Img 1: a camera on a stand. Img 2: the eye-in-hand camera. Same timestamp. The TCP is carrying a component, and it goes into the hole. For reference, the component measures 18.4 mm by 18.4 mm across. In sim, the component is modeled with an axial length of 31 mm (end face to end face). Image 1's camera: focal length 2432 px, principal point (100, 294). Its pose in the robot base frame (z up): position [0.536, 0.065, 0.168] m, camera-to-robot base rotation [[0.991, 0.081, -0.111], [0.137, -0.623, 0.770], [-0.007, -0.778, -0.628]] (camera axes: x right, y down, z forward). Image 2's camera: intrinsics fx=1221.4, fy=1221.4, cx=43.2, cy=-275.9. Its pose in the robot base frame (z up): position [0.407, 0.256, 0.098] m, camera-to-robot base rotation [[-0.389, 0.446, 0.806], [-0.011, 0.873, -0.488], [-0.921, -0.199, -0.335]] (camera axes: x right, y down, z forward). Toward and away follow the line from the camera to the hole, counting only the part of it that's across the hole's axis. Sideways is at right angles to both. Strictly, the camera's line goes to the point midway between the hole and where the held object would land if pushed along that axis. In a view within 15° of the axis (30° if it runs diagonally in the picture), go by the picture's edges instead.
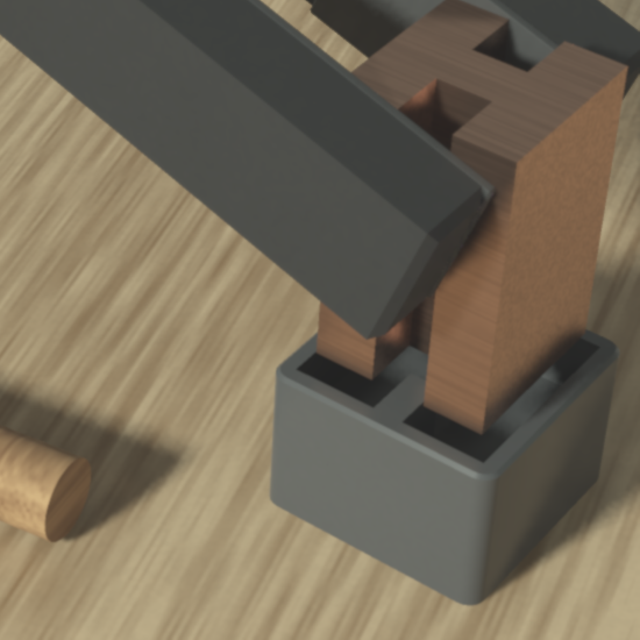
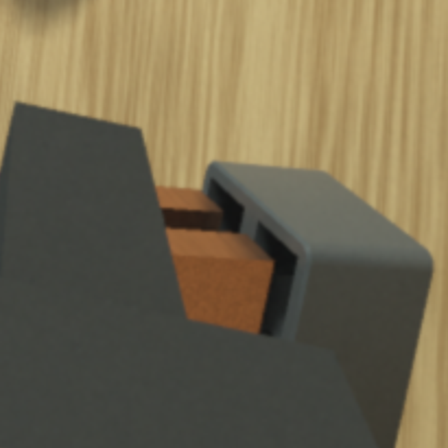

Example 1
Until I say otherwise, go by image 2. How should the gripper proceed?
It's lined up and straight, so push it straight in.
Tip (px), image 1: (451, 342)
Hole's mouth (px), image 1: (448, 358)
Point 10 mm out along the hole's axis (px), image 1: (457, 276)
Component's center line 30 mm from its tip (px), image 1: (481, 80)
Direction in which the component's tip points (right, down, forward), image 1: [0.00, 0.78, 0.63]
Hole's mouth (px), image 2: (232, 301)
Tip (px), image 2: (217, 299)
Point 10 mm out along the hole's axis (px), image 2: (156, 297)
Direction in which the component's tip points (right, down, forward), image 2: [0.92, 0.20, 0.33]
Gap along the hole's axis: 2 mm
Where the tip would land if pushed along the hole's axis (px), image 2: (232, 300)
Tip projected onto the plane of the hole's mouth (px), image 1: (449, 358)
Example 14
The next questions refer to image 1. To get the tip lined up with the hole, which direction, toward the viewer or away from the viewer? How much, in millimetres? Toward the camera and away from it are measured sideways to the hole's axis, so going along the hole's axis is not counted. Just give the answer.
0 mm
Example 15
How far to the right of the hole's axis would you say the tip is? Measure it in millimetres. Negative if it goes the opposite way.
0
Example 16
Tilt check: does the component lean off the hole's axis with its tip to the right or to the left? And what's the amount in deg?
0°
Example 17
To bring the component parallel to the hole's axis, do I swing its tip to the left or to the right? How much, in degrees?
0°
